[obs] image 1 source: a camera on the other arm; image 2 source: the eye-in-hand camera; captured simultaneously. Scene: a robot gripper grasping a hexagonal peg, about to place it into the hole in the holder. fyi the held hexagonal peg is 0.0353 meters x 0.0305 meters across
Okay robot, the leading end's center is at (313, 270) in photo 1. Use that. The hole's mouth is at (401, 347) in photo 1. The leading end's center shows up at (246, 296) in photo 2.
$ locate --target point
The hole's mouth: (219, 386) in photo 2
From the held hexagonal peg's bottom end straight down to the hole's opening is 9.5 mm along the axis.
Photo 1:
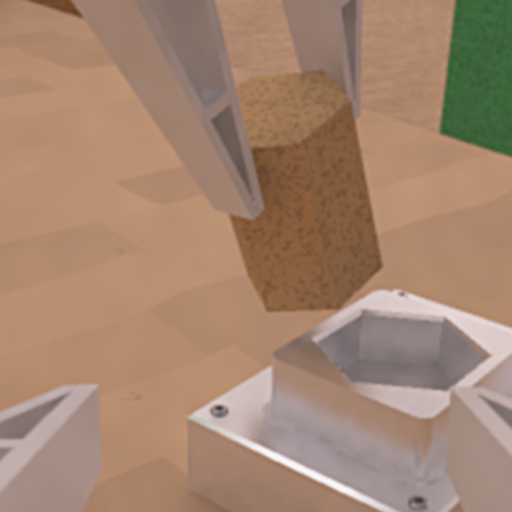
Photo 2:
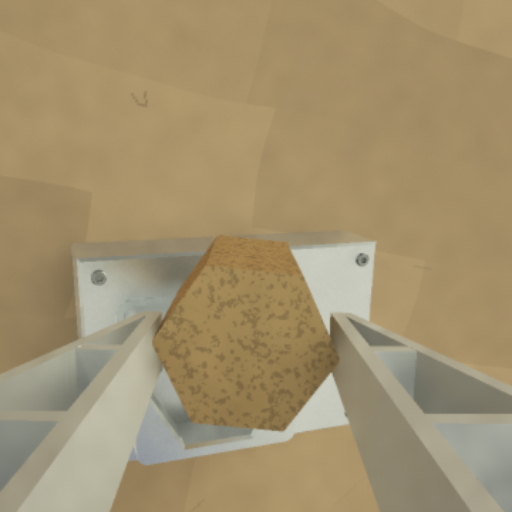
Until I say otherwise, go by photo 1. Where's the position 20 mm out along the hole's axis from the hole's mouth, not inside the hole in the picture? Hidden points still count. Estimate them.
(409, 269)
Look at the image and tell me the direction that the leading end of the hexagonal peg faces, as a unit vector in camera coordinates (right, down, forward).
[0.23, 0.71, 0.67]
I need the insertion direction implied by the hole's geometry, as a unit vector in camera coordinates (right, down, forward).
[-0.03, 0.86, 0.50]
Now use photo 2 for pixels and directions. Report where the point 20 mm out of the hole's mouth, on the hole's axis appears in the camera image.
(242, 418)
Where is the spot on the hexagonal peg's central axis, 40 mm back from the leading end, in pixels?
(246, 342)
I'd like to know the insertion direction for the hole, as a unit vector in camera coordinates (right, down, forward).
[-0.33, -0.28, 0.90]
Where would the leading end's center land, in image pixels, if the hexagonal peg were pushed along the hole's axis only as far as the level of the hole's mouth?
(234, 287)
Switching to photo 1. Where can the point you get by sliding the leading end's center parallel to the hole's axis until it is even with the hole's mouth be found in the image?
(311, 304)
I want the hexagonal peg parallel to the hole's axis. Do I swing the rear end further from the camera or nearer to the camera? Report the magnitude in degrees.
Further, 15 degrees
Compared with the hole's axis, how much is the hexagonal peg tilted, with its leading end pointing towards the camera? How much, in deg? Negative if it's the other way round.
-15
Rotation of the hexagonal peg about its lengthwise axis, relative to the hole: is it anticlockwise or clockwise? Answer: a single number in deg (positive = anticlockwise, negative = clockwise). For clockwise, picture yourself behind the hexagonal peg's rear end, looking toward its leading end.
-6
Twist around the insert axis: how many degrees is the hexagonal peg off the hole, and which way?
6°, clockwise
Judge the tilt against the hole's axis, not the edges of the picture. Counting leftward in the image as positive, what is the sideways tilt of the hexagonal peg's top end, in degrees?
13°
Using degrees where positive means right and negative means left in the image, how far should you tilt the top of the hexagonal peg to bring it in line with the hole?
13°
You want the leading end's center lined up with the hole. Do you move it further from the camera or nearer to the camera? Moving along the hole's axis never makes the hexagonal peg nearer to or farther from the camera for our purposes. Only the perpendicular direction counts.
Nearer
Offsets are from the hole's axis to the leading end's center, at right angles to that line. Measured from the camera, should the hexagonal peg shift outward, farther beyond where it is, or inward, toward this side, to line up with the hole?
Inward
